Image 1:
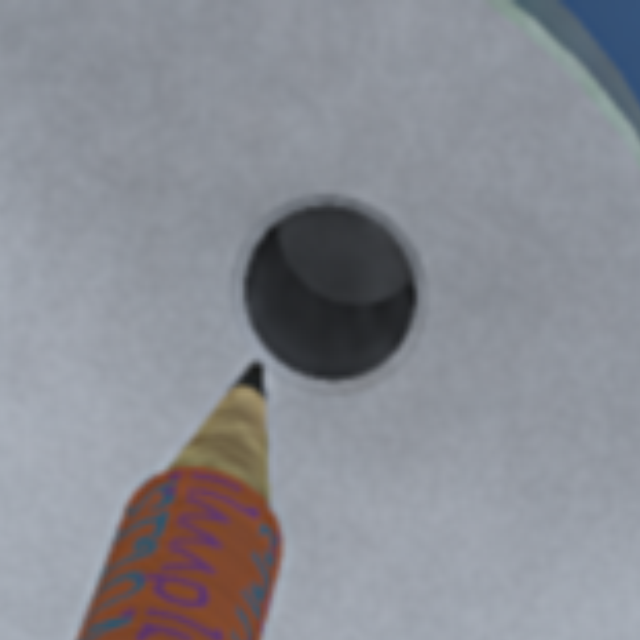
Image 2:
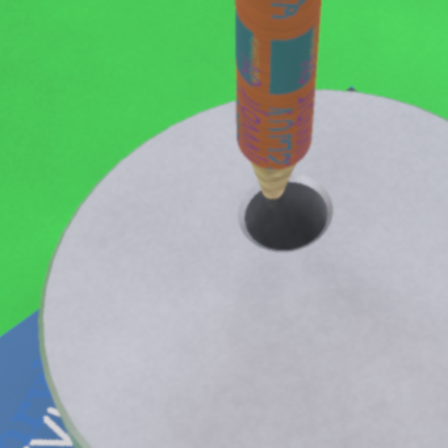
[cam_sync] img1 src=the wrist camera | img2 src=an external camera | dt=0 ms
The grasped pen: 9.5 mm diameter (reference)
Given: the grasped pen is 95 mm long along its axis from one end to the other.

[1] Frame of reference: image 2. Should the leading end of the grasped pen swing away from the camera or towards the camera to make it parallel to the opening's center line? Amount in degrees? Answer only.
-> Towards, 12 deg
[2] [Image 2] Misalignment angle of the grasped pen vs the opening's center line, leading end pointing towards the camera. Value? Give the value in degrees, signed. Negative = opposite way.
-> -12
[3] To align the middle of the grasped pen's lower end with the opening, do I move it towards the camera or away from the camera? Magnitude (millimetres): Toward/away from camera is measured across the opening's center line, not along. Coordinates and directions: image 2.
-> Away, 4.7 mm
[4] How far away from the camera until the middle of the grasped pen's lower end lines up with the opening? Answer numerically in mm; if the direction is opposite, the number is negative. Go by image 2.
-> 4.7
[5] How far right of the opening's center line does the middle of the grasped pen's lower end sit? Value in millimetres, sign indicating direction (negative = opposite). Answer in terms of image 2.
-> -1.6
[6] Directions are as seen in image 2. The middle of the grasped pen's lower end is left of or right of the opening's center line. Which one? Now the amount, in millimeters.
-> Left, 1.6 mm
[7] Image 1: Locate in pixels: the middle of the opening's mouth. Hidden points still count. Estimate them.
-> (329, 297)
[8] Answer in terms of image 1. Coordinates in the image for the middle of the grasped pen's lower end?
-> (256, 367)
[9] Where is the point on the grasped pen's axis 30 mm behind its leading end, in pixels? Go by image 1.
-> (180, 610)
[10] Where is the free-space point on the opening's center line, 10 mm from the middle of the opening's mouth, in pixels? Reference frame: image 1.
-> (317, 330)
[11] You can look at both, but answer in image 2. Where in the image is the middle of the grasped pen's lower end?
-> (272, 205)
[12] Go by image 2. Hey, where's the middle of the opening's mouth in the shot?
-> (285, 212)
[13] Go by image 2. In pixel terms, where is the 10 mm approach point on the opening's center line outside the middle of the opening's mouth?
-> (277, 172)
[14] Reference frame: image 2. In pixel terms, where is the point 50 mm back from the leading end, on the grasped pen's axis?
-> (277, 30)
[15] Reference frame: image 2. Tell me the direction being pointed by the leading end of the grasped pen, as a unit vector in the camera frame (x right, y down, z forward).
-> [-0.14, 0.36, 0.92]
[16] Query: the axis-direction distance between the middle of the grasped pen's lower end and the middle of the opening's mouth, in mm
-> 9.0 mm
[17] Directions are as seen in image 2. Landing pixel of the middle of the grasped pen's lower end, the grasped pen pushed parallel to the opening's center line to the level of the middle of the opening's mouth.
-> (279, 241)
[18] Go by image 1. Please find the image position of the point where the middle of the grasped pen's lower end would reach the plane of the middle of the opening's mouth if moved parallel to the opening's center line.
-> (270, 336)
